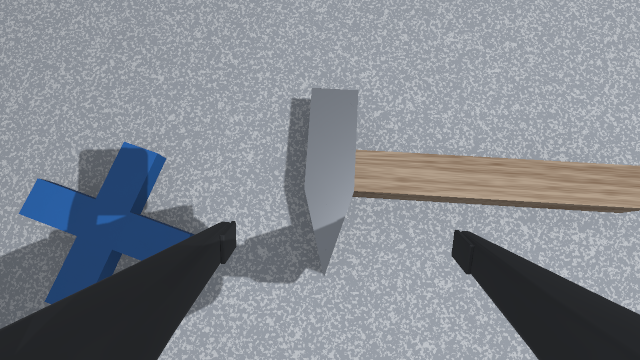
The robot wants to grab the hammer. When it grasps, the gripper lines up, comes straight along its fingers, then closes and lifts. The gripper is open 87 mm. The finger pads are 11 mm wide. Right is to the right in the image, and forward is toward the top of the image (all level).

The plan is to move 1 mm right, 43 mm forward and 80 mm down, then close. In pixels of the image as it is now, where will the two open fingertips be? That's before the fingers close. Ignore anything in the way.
(272, 174) and (403, 179)

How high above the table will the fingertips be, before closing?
18 mm

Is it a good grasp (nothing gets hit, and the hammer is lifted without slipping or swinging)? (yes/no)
no
